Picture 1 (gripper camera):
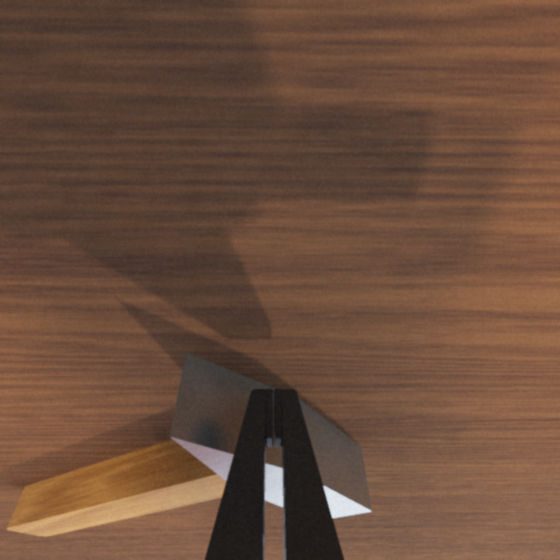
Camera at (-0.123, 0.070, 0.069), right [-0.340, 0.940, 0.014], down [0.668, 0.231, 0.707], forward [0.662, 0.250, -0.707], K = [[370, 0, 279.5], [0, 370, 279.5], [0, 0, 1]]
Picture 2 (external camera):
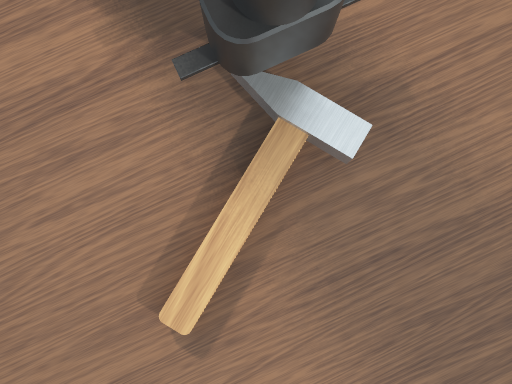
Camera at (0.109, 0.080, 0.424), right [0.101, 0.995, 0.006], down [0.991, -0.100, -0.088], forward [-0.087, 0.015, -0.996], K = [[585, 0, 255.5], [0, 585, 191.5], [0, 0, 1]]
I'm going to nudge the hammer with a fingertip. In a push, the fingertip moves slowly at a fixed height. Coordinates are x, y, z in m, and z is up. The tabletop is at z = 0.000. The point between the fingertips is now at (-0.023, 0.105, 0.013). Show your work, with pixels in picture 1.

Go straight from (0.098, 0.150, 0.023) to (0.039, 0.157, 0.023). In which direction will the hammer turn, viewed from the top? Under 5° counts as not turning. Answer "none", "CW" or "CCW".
Center of mass: (273, 458)
Path: (278, 527) to (340, 497)
Looking along the push, its line passes 0.036 m right of the center of mass.
Pushing on the right turns it counterclockwise.
Answer: CCW
